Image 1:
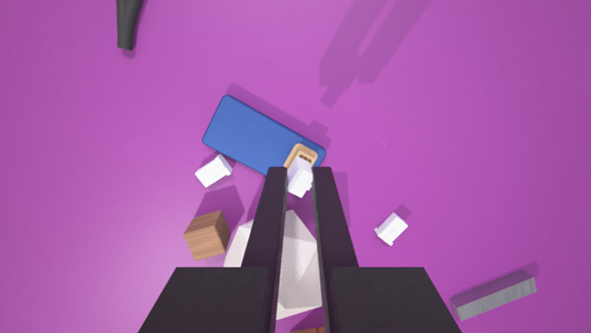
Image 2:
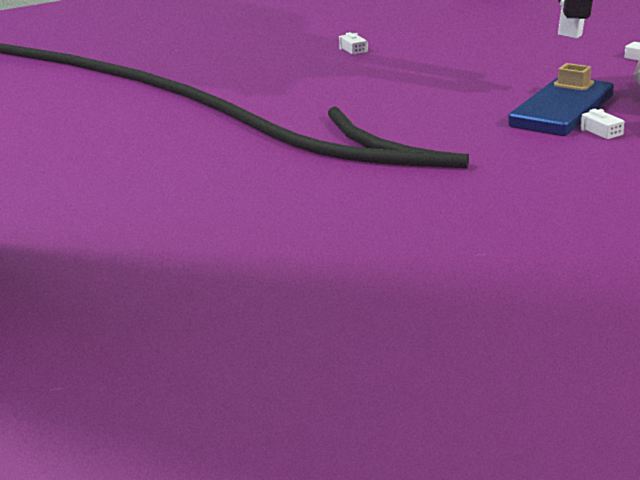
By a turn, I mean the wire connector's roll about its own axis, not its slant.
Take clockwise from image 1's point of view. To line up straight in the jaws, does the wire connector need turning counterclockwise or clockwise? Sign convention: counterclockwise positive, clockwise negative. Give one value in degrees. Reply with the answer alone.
30

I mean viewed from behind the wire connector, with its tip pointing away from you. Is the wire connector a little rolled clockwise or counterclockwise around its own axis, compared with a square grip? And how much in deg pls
Clockwise, 30°

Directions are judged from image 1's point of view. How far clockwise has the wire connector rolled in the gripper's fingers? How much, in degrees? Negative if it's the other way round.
30

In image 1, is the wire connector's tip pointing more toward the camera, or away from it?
Away
